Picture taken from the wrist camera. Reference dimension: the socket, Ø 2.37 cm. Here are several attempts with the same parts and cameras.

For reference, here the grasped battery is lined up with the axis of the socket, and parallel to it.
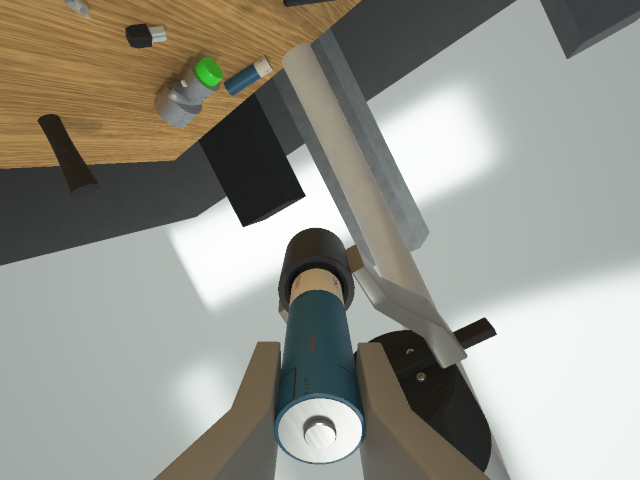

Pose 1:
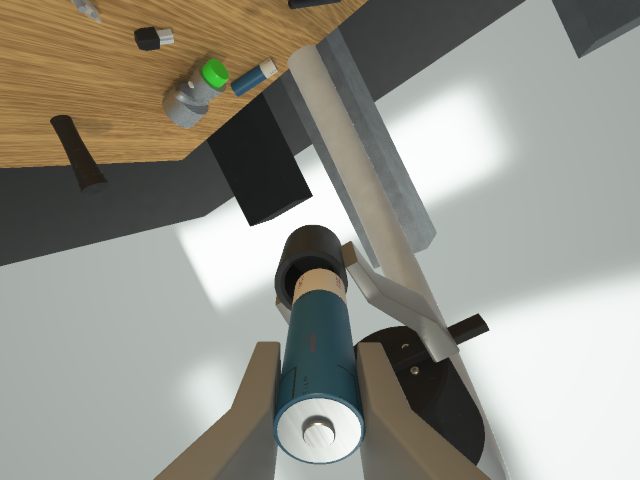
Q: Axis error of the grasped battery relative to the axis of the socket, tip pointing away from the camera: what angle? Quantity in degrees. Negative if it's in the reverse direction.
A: 0.0
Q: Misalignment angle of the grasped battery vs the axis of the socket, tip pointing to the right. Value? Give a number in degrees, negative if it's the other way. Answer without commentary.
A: 0.0
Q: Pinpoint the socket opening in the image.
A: [310, 284]
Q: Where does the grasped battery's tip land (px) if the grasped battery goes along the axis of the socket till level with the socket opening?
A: [319, 284]
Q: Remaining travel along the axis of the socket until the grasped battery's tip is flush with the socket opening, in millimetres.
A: 6 mm

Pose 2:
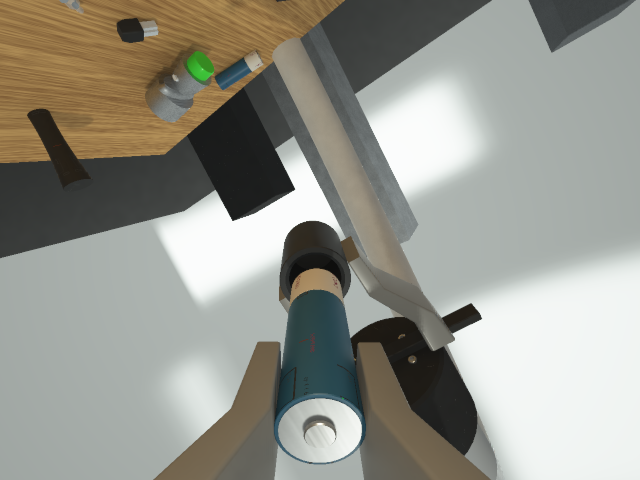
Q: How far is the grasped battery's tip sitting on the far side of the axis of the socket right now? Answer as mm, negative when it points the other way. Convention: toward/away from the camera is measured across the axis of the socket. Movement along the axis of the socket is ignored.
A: 0
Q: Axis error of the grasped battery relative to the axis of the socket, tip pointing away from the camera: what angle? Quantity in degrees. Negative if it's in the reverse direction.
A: 1.3
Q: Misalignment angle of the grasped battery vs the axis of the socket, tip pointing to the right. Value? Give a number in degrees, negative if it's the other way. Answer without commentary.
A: 1.7
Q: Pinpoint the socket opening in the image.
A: [315, 280]
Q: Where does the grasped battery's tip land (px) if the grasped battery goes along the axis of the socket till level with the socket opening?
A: [315, 280]
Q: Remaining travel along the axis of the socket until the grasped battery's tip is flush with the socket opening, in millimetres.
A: 11 mm

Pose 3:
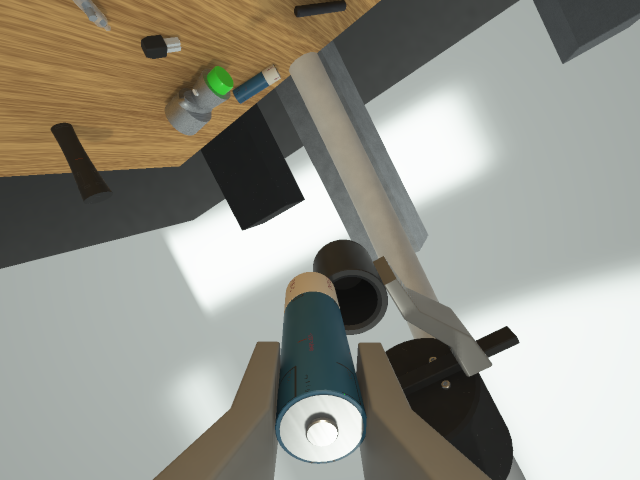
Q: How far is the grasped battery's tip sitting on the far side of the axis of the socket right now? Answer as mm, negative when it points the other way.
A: -8
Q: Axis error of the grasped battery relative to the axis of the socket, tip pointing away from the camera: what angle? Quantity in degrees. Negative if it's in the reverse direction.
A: 1.1
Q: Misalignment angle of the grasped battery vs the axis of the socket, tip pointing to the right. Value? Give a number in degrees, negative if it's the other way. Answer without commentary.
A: -2.0
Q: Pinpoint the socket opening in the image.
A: [351, 303]
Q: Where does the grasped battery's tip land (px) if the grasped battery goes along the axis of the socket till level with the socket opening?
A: [310, 292]
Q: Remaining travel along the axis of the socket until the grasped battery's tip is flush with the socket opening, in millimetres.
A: 2 mm
